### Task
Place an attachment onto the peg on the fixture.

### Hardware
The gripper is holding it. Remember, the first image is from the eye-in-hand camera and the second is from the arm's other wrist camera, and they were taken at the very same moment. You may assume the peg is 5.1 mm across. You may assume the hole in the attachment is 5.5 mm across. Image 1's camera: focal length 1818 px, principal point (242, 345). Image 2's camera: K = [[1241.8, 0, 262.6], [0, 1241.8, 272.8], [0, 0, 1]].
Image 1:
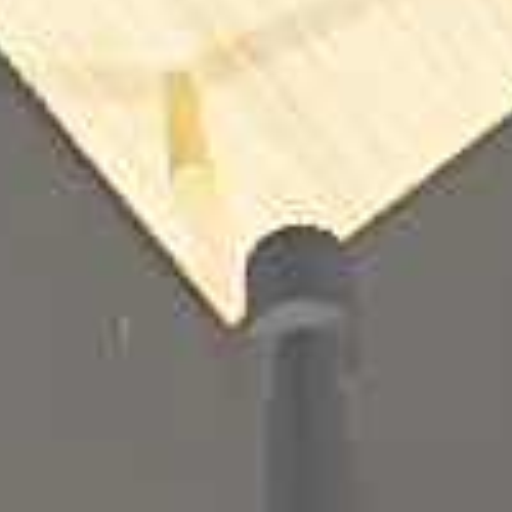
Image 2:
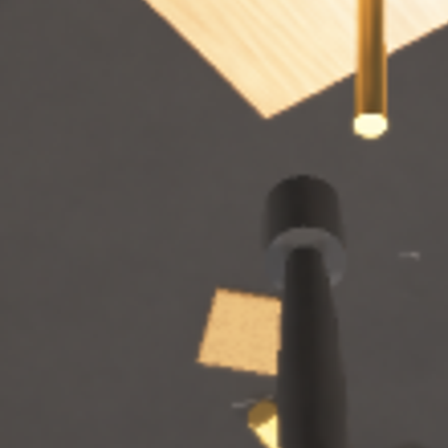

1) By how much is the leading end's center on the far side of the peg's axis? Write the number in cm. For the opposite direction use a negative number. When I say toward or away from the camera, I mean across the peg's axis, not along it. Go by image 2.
-0.4
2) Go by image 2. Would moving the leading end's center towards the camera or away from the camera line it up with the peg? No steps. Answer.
Away
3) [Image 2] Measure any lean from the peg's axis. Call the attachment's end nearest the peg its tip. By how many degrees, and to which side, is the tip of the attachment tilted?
4° to the left
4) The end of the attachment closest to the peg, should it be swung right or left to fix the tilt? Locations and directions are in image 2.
It should be swung right.
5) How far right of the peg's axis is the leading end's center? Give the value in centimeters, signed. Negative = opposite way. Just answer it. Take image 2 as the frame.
-1.0
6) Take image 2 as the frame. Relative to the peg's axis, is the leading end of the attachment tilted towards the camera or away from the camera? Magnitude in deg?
Away, 16 deg
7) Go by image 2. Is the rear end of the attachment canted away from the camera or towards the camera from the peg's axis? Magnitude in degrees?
Towards, 16 deg
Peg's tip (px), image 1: (192, 187)
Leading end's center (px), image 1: (299, 271)
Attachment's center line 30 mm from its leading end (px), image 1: (308, 452)
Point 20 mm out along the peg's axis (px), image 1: (198, 232)
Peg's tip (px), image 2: (370, 124)
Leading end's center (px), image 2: (302, 208)
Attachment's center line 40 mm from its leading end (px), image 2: (311, 380)
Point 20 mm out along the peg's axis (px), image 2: (369, 216)
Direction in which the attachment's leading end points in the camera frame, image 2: [0.00, -0.56, 0.83]
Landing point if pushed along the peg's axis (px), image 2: (308, 105)
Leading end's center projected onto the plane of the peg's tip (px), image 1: (282, 217)
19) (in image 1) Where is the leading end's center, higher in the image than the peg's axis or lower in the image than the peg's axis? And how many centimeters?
Lower, 0.4 cm
